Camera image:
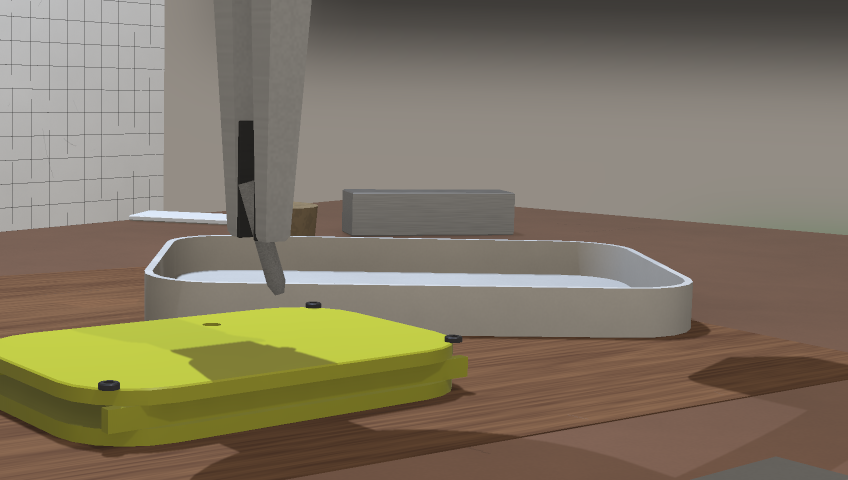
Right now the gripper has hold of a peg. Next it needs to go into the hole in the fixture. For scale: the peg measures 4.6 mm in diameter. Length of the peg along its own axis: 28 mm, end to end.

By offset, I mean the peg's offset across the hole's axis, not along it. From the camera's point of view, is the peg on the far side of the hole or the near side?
The near side
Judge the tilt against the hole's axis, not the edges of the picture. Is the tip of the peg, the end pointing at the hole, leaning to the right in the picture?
Yes
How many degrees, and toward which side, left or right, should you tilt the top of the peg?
17 degrees, right
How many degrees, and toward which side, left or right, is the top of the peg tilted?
17 degrees, left
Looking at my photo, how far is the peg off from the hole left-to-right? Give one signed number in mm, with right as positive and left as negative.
+17 mm
